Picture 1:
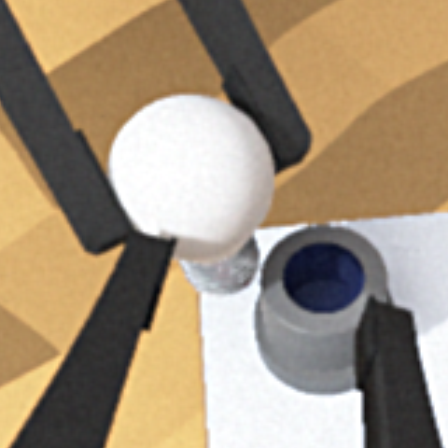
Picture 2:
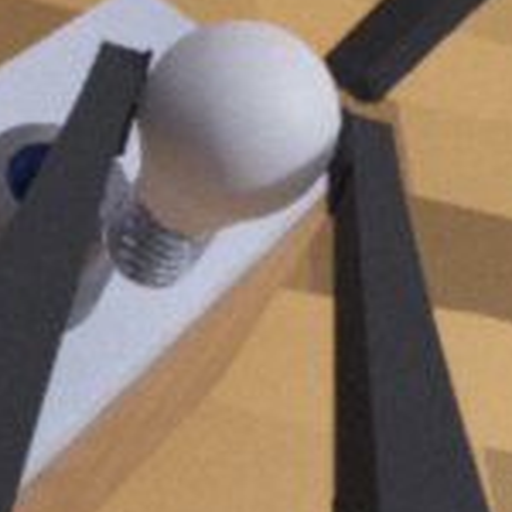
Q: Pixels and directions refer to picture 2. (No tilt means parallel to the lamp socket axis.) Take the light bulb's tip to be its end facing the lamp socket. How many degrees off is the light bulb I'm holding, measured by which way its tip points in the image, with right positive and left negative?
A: -6°

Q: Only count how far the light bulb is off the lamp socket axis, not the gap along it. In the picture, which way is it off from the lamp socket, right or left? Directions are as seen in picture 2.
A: right

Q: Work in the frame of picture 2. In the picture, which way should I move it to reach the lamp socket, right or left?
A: left

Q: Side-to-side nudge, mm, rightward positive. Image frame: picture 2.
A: -15.7 mm

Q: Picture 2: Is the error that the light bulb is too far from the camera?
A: No
